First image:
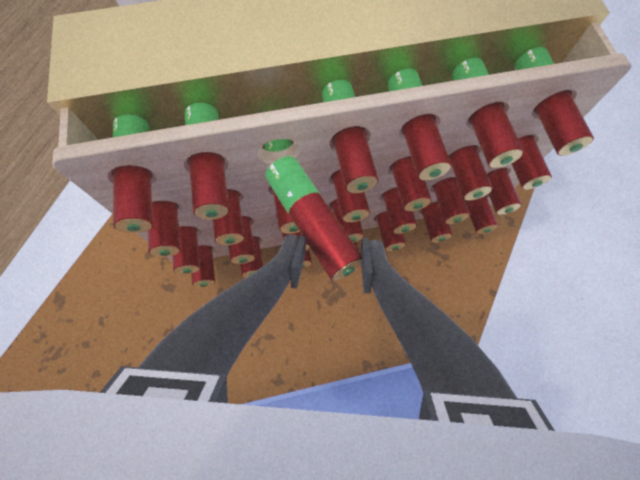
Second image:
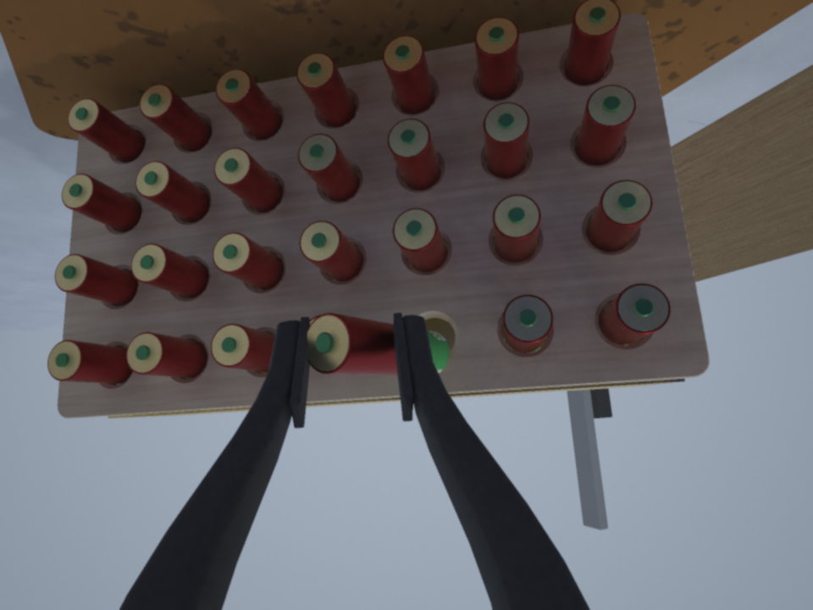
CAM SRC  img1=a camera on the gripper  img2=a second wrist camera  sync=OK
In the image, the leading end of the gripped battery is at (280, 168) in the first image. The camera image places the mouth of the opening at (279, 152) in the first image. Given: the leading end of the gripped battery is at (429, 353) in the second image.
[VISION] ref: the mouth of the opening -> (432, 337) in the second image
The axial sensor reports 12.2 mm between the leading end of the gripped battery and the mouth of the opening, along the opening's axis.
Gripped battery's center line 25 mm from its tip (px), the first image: (312, 216)
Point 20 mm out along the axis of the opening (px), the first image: (286, 192)
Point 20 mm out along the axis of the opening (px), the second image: (422, 329)
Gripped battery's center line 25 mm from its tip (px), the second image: (385, 349)
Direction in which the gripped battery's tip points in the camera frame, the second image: [0.52, 0.13, 0.85]
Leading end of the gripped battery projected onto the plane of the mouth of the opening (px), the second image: (435, 356)
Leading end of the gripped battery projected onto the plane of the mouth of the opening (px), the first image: (276, 143)
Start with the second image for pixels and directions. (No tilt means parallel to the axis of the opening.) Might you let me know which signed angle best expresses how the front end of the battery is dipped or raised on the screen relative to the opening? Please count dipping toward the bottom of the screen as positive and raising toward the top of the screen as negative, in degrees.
-2°
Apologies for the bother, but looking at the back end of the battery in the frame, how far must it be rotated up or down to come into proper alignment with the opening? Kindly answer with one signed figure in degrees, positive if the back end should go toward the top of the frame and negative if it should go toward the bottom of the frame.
+2°
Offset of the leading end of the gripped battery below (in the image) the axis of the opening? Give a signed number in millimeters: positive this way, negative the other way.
6.6
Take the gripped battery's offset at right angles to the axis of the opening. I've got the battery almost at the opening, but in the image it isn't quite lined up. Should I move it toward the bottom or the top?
top
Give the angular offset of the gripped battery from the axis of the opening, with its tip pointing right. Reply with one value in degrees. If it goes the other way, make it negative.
20
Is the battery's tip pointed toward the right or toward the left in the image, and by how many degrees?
Toward the right, 20°
